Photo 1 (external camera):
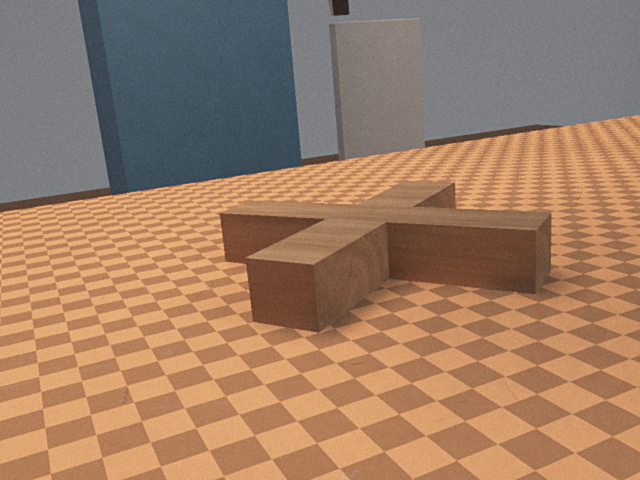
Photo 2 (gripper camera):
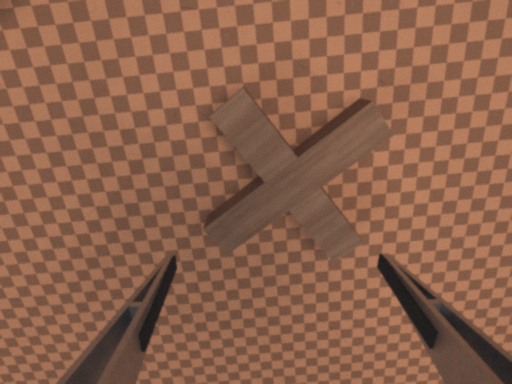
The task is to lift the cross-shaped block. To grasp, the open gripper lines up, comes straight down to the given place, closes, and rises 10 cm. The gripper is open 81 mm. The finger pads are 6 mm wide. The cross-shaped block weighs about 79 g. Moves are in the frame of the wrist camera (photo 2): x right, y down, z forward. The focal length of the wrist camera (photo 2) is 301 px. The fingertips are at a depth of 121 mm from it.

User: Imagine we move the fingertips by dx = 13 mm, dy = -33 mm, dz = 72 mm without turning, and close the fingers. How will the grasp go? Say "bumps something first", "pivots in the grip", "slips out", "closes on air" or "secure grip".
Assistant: secure grip
